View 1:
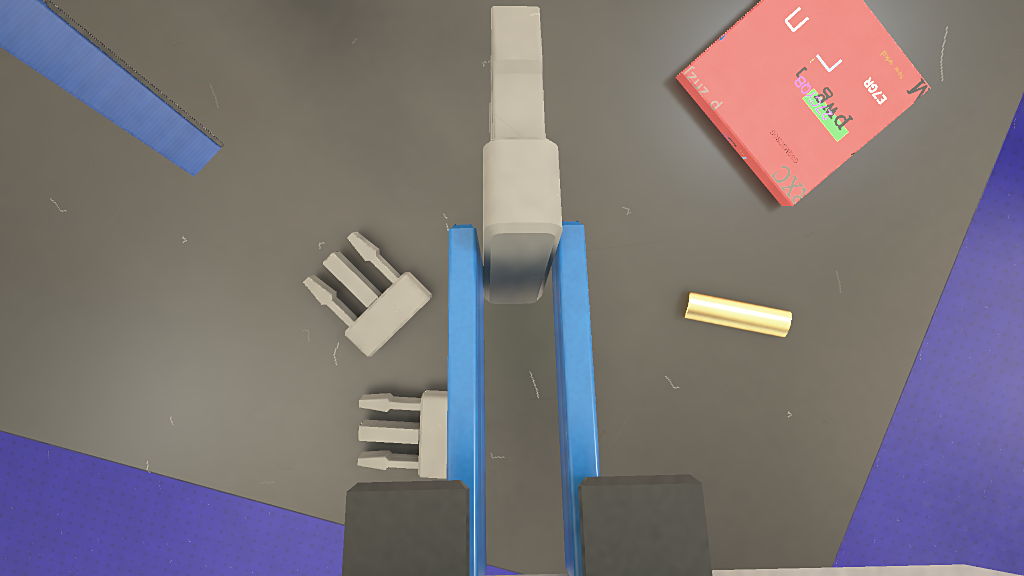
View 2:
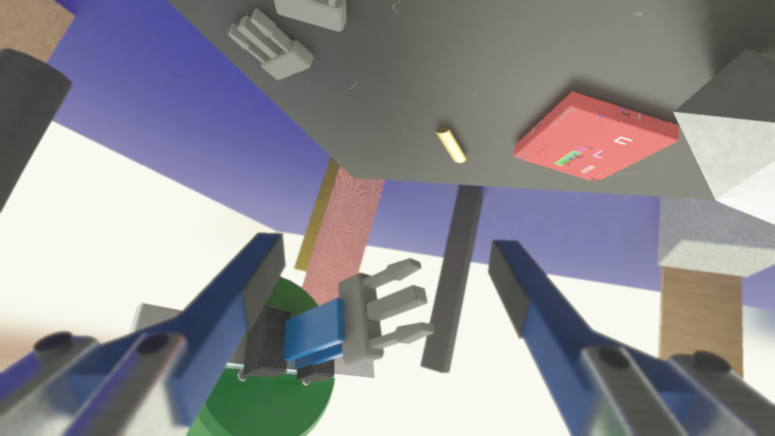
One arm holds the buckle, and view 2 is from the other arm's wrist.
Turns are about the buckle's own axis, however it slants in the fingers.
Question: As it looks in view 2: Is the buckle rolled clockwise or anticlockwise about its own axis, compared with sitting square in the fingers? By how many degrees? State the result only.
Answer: anticlockwise, 3.7°

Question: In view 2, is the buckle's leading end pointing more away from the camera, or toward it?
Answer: toward

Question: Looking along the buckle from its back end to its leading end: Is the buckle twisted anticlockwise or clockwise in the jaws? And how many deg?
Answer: clockwise, 3.7°
